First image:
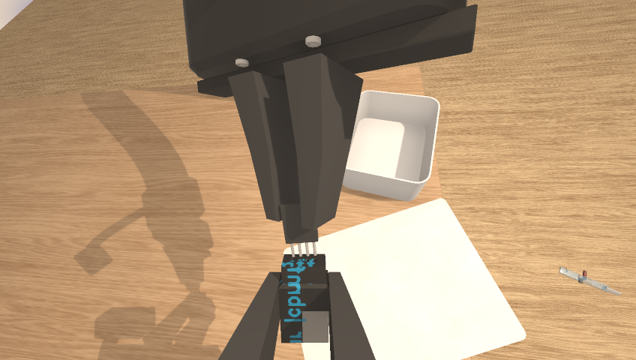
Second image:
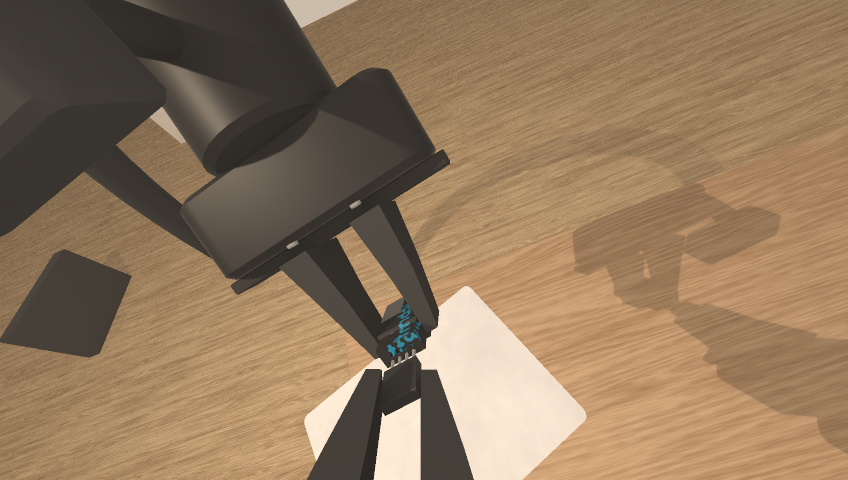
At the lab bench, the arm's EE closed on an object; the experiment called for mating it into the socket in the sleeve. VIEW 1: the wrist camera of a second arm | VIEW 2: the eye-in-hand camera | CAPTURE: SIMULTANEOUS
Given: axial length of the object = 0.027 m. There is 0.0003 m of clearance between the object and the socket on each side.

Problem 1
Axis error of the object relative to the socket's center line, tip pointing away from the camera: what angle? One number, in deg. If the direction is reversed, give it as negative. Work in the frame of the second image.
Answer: 4
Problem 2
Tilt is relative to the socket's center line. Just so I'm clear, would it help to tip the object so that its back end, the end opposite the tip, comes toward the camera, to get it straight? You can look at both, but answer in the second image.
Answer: No
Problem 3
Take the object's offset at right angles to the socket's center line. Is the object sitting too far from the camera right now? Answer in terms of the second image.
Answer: Yes
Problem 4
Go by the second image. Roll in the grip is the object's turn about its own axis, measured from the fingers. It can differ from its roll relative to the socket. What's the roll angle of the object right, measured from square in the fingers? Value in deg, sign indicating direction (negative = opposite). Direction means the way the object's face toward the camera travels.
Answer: -30
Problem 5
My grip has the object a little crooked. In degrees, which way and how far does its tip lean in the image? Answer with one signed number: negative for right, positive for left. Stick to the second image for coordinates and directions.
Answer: 4°
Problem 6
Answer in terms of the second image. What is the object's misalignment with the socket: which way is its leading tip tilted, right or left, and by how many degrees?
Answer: Left, 4 degrees
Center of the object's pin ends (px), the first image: (304, 255)
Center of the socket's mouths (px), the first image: (304, 260)
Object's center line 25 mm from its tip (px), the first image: (298, 207)
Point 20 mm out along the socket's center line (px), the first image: (303, 220)
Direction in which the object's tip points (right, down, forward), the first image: [0.10, 0.96, 0.26]
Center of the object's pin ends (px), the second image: (403, 355)
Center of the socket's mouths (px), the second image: (400, 350)
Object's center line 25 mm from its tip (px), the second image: (400, 397)
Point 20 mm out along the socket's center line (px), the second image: (393, 383)
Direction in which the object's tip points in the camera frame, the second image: [-0.03, -0.20, 0.98]
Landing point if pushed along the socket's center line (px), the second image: (403, 354)
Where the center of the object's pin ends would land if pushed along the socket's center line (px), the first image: (304, 256)
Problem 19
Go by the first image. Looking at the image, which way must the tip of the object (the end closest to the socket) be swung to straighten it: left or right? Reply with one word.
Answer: left
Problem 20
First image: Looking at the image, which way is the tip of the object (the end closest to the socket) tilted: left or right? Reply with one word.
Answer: right
